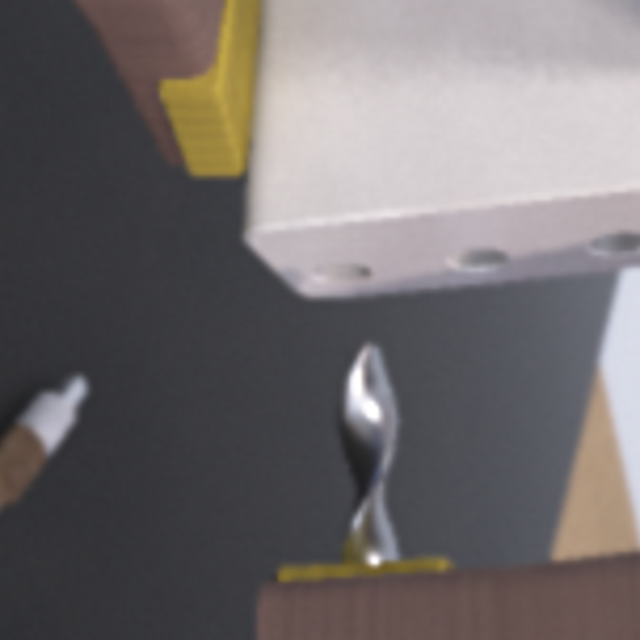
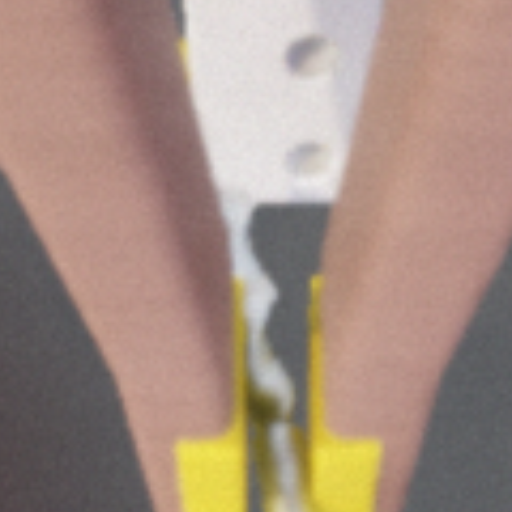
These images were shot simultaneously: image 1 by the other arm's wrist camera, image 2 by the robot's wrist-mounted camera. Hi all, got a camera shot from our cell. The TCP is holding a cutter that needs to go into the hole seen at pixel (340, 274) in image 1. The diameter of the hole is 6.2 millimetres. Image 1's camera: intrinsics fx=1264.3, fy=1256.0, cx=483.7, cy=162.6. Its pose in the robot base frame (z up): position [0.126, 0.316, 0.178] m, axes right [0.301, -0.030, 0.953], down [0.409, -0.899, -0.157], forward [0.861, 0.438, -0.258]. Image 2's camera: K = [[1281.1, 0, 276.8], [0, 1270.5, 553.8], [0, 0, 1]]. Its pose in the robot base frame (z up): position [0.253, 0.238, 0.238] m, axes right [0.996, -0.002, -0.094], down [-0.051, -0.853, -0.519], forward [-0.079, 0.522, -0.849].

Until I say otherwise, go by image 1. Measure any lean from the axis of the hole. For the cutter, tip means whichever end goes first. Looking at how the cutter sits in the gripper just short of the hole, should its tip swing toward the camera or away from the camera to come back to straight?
Its tip should swing 9° away from the camera.
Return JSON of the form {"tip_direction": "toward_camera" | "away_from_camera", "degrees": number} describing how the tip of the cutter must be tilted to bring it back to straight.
{"tip_direction": "away_from_camera", "degrees": 9}
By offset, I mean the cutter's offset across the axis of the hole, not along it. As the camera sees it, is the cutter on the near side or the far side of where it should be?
the near side
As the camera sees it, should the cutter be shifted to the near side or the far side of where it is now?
the far side
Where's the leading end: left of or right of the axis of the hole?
Right
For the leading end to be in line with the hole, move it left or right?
Left
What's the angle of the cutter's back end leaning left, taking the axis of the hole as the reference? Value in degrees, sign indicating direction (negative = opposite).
-2
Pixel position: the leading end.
(367, 350)
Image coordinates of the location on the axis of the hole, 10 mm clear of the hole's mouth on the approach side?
(338, 361)
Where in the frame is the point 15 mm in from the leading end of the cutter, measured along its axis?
(368, 506)
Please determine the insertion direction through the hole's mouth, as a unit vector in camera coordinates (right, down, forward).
[-0.03, -0.90, 0.44]
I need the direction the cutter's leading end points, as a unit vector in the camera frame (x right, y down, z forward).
[-0.04, -0.96, 0.29]
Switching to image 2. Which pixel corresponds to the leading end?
(230, 194)
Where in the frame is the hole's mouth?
(309, 162)
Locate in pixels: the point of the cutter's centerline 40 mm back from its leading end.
(284, 469)
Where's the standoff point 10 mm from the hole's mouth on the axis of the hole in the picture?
(311, 218)
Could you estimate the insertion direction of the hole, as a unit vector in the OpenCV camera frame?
[0.00, -0.86, 0.52]
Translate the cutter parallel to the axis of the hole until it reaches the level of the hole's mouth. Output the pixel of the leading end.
(231, 124)
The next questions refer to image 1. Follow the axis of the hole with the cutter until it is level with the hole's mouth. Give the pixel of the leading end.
(368, 235)
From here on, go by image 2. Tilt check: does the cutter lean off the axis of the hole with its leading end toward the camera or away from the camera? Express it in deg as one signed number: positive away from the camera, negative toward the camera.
-1
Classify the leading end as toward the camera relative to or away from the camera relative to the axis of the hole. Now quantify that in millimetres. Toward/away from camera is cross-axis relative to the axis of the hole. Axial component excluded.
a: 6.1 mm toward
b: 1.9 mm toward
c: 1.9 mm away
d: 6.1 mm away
a
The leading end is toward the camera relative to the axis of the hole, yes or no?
Yes
